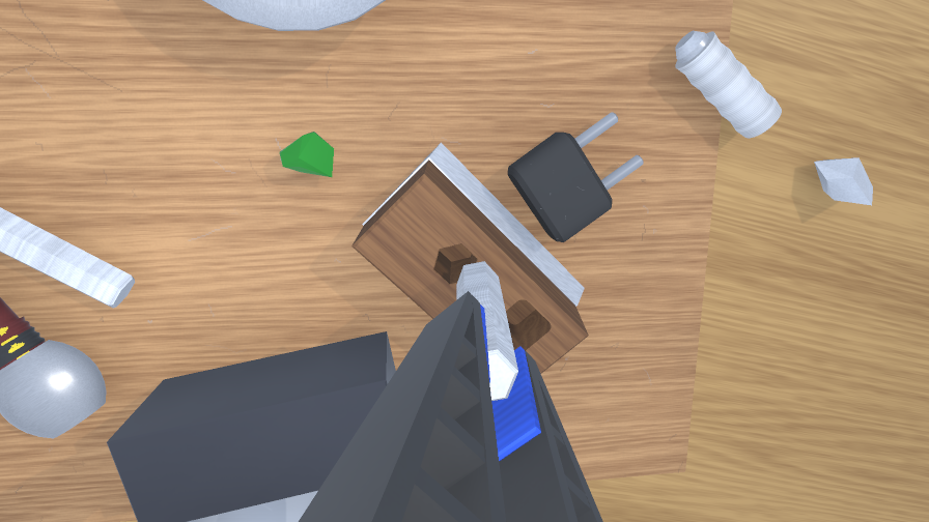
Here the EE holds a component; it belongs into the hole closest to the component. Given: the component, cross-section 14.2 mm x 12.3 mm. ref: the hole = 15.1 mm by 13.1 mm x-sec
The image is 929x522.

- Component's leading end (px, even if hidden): (477, 279)
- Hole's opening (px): (455, 264)
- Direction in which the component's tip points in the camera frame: [0.00, -0.30, 0.96]
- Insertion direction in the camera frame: [0.01, -0.36, 0.93]
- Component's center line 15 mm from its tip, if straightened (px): (478, 298)
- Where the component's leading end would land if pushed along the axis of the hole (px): (477, 277)

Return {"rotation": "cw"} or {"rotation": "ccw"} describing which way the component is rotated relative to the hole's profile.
{"rotation": "cw"}

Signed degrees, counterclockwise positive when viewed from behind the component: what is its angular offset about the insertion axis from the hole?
-3

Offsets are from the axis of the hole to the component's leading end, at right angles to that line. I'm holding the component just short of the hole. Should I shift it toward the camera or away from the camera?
I should shift it toward the camera.

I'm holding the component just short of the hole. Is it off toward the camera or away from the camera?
It's off away from the camera.

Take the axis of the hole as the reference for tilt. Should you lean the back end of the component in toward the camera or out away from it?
away
